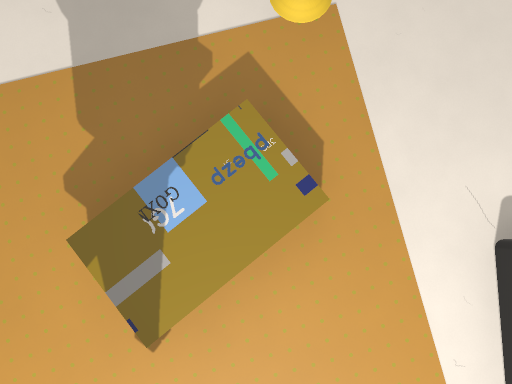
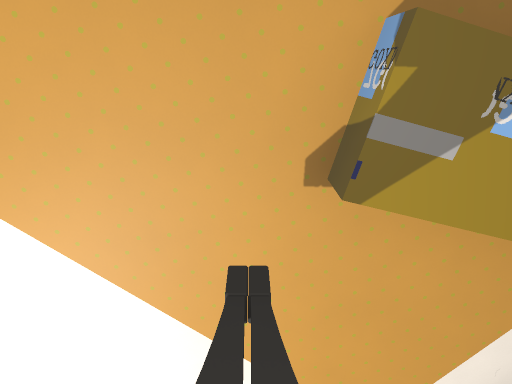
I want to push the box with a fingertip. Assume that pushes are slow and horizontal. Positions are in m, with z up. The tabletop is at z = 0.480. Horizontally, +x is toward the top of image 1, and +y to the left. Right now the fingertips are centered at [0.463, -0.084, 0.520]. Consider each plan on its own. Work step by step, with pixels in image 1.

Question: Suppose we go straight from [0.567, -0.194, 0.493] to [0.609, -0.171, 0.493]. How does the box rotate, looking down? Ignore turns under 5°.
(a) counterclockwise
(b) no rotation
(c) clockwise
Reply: Center of mass: [202, 219]
Path: [347, 240] to [305, 168]
Looking along the push, its line passes 0.067 m right of the center of mass.
Pushing on the right turns it counterclockwise.
Answer: a

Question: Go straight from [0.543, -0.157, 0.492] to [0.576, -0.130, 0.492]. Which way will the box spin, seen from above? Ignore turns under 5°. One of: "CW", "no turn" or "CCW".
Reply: Center of mass: [202, 219]
Path: [282, 282] to [236, 225]
Looking along the push, its line passes 0.014 m right of the center of mass.
Pushing on the right turns it counterclockwise.
Answer: CCW
